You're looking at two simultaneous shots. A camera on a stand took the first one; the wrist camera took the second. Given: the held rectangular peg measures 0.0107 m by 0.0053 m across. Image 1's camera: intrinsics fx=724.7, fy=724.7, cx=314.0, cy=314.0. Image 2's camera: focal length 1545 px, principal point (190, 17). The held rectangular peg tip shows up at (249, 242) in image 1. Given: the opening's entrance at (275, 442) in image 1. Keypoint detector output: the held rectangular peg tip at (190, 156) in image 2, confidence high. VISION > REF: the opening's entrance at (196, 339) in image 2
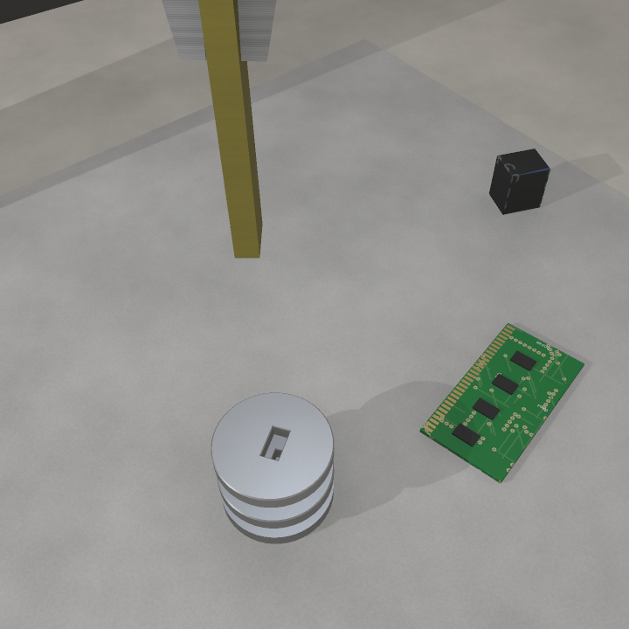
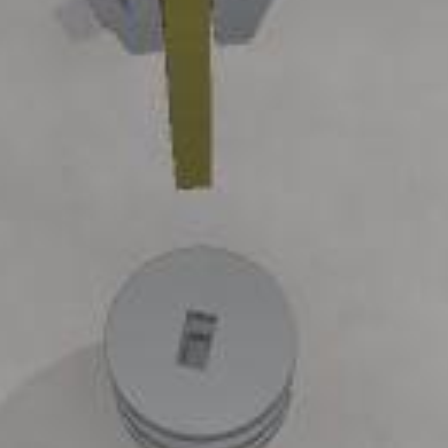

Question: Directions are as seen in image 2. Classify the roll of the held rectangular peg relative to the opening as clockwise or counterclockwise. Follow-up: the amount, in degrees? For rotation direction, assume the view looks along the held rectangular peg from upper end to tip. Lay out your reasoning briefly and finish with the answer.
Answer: Across its tip, its midline runs from (177, 158) to (204, 155)
Matched to the opening, that would run from (177, 154) to (204, 159)
So it's rolled about 18° counterclockwise
Final answer: 18 degrees counterclockwise
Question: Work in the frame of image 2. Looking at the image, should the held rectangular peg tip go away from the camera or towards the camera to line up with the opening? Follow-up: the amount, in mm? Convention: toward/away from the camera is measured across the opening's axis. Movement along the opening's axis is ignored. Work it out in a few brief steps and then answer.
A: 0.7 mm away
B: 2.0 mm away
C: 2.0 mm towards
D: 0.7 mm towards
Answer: Image 2: tip at (190, 156), opening at (196, 339)
Image 1: tip at (249, 242), opening at (275, 442)
Let g be the gap along the axis, d the offset away from image 2's camera, and s the offset to the right in image 2
s ≈ 0.5 mm
In image 2 it looks 26.5 mm out along the axis: 0.28 g + 0.96 d = 26.5
In image 1 it looks 43.3 mm out along the axis: 0.51 g - 0.84 d + 0.16 s = 43.3
Solving: g = 88.0 mm, d = 2.0 mm
Final answer: C
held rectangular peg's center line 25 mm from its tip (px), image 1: (238, 148)
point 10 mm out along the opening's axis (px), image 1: (273, 425)
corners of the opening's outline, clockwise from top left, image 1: (273, 425), (289, 430), (277, 460), (260, 455)
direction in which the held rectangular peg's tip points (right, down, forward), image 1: [0.02, 0.65, 0.76]
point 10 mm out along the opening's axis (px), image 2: (195, 324)
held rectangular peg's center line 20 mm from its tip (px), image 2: (188, 99)
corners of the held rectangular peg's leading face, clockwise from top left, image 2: (174, 129), (201, 126), (207, 184), (180, 187)
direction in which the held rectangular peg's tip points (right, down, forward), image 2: [0.02, 0.47, 0.88]
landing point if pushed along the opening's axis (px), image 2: (198, 330)
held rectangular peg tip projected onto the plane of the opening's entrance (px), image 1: (273, 447)
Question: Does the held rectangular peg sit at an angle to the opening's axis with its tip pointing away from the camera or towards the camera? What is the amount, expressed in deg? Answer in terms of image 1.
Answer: 0 degrees
